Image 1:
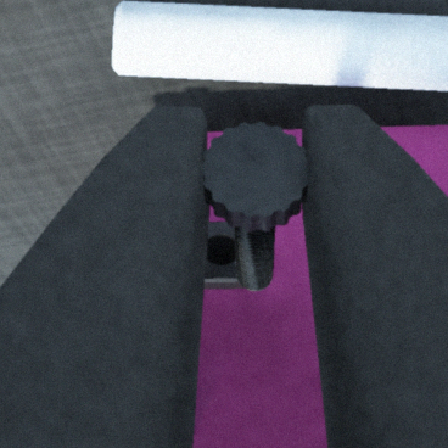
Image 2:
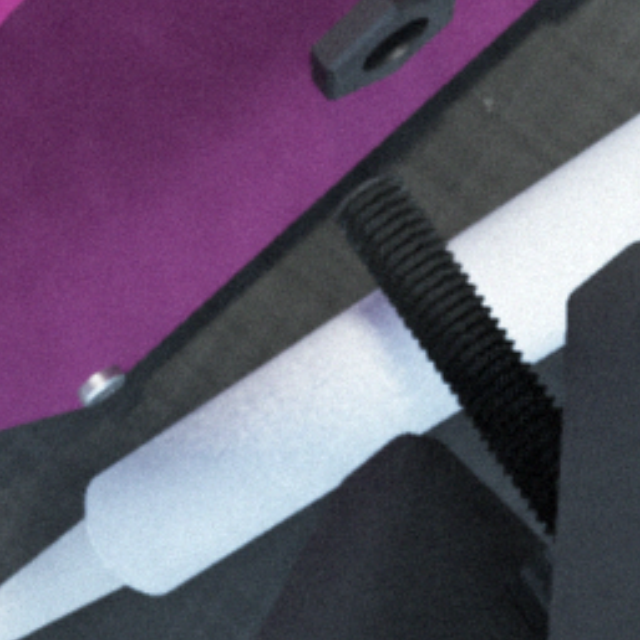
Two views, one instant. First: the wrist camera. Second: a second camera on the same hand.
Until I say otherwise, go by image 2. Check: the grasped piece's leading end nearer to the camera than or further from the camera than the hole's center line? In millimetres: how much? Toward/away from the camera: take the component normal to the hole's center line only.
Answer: Nearer, 7.7 mm
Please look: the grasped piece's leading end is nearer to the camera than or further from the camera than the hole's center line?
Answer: Nearer
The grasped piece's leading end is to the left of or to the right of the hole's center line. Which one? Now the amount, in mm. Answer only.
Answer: Left, 7.3 mm
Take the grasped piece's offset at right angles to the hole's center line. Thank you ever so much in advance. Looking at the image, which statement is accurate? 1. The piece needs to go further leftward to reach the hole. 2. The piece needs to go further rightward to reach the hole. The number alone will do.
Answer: 2
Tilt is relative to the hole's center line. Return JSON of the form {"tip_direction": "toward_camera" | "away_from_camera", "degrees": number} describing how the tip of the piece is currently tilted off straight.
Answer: {"tip_direction": "away_from_camera", "degrees": 7}
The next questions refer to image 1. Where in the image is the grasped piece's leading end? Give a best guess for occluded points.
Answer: (254, 274)
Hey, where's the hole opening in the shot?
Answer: (221, 249)
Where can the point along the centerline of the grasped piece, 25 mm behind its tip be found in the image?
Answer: (255, 178)
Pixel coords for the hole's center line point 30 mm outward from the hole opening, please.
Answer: (212, 112)
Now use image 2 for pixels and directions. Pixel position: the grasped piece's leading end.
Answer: (366, 197)
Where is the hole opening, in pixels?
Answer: (395, 44)
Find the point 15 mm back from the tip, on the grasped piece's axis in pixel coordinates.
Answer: (506, 401)
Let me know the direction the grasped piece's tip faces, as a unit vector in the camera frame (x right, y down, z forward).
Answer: [-0.53, -0.78, 0.34]
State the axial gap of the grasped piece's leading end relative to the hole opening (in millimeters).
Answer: 8.5 mm
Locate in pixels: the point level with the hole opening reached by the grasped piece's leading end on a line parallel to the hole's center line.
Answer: (282, 88)
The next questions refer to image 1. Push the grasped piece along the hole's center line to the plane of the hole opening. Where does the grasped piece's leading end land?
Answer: (255, 307)
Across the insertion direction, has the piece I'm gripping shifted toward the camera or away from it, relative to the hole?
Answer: It has shifted toward the camera.
